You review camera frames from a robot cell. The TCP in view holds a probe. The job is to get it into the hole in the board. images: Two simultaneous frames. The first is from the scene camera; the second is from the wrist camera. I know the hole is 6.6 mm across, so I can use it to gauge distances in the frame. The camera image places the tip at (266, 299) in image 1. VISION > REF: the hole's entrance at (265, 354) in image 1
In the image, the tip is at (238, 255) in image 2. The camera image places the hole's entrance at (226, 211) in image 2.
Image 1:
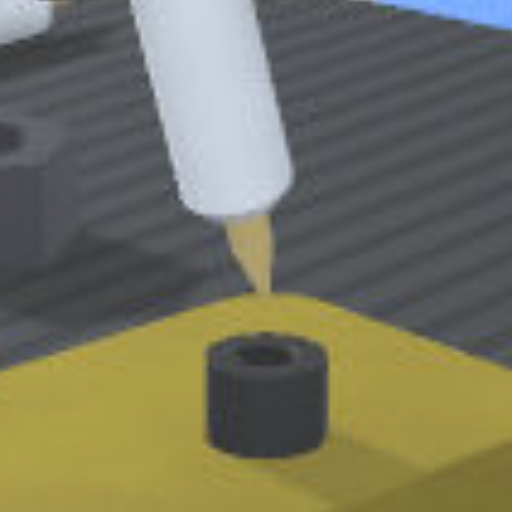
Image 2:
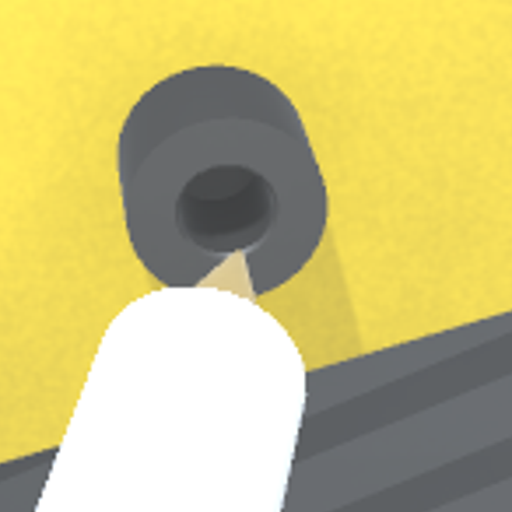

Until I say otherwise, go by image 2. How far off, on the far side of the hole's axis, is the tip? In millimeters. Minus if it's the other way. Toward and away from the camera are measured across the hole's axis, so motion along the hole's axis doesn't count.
0.0
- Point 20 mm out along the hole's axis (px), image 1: (265, 185)
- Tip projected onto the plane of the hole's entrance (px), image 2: (227, 211)
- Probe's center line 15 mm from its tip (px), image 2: (200, 380)
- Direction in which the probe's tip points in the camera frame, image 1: [0.20, 0.83, 0.53]
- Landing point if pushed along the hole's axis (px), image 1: (266, 354)
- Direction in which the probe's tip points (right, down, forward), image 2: [0.23, -0.40, 0.89]
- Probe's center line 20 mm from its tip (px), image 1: (227, 143)
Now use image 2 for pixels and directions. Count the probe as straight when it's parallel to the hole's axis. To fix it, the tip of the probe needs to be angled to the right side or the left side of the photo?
It needs to be angled to the left side.
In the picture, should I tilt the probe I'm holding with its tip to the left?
Yes
